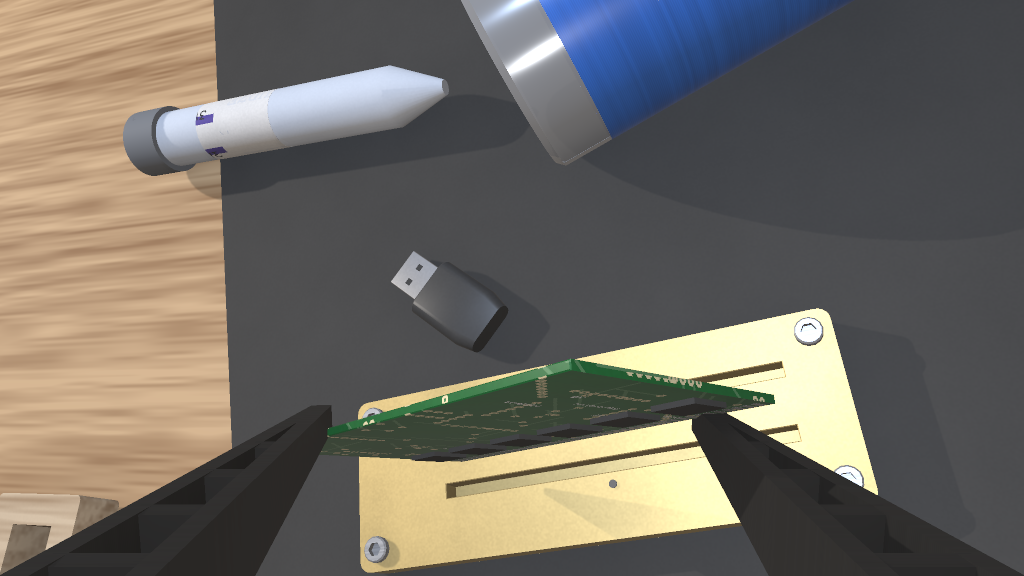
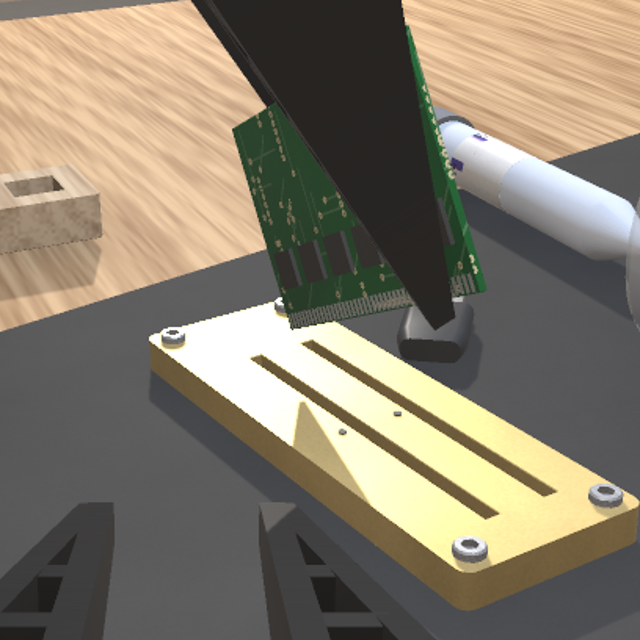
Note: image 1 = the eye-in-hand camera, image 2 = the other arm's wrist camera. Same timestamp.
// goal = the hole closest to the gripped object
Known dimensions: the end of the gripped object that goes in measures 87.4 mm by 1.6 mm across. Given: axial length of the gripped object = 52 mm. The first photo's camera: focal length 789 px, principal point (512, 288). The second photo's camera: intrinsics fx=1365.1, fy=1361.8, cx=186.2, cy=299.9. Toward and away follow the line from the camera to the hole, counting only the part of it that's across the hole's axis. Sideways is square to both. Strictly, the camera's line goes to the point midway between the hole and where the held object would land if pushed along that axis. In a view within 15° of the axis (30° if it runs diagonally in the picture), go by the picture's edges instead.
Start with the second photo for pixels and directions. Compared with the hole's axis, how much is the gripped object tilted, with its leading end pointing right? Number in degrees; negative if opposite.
17
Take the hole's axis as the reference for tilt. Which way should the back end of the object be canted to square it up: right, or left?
It should be canted right.
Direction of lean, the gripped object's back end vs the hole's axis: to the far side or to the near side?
Far side
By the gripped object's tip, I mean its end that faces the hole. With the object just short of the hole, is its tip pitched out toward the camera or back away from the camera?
Out toward the camera
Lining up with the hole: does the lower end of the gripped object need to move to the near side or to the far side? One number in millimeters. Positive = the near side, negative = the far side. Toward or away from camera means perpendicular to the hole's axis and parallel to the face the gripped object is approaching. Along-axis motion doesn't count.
-2.1
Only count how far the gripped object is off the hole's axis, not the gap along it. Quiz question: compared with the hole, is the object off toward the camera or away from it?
Toward it
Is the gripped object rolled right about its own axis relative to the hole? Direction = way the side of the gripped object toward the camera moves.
No
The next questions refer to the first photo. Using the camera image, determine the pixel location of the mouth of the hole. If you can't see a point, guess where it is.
(610, 464)
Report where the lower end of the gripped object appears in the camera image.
(590, 434)
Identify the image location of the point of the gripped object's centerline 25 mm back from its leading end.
(502, 426)
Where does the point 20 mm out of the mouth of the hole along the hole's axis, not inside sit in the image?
(587, 450)
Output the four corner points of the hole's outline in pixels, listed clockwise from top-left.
(446, 484), (795, 425), (799, 440), (447, 498)
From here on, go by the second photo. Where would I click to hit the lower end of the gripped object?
(375, 313)
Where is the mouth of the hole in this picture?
(359, 426)
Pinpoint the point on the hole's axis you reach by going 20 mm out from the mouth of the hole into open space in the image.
(360, 346)
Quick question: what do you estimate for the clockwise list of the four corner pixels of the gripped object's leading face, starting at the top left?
(294, 329), (300, 327), (481, 291), (474, 294)
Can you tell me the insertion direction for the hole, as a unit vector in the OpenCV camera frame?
[0.05, 0.92, 0.39]
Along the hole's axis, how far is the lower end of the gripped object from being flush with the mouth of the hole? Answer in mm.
29.0 mm
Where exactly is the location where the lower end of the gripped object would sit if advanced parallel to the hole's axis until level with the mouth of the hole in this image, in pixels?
(374, 431)
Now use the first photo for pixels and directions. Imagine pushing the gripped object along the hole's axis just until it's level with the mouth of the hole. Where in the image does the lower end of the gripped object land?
(623, 455)
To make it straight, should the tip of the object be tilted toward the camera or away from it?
The tip should be tilted 20° away from the camera.
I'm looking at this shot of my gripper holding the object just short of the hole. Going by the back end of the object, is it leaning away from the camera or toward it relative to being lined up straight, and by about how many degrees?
Away from the camera, 20°
